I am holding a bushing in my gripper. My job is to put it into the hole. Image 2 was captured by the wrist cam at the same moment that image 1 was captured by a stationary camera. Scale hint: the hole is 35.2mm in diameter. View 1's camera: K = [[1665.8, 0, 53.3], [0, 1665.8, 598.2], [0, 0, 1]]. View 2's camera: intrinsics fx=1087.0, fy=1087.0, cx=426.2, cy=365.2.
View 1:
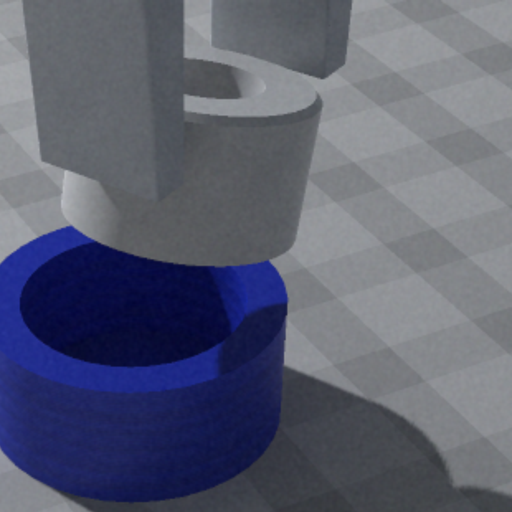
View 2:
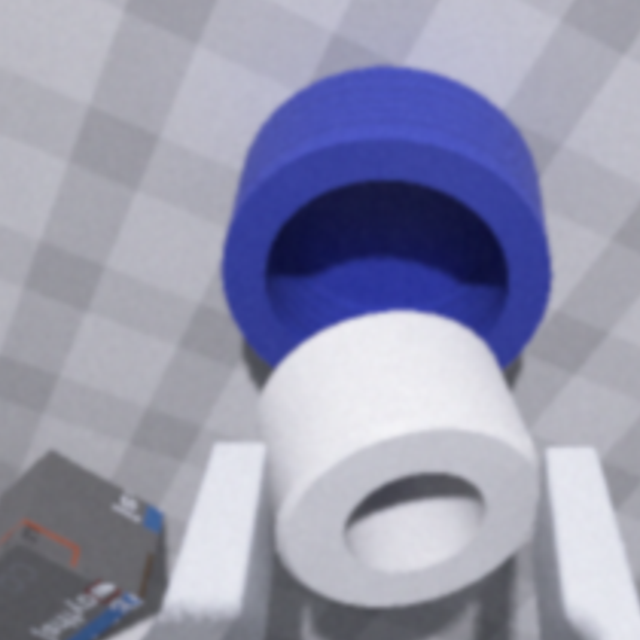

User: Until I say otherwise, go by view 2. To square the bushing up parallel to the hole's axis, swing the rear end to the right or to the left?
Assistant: left
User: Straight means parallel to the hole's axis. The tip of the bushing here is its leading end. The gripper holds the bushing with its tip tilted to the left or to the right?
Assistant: The tip is tilted to the left.
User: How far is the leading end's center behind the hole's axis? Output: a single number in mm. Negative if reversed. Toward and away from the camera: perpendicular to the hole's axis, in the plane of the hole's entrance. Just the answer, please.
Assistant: 8.6
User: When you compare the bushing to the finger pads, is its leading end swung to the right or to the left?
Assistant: left
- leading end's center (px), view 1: (178, 218)
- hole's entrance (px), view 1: (133, 298)
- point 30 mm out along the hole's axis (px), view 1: (131, 121)
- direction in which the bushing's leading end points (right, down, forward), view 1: [-0.11, 0.83, 0.55]
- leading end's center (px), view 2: (381, 411)
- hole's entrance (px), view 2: (387, 285)
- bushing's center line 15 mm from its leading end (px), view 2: (405, 491)
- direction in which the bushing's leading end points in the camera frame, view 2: [-0.24, -0.64, 0.73]
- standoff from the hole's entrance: 17.4 mm
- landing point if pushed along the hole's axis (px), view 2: (384, 331)
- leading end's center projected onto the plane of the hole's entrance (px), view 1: (177, 318)
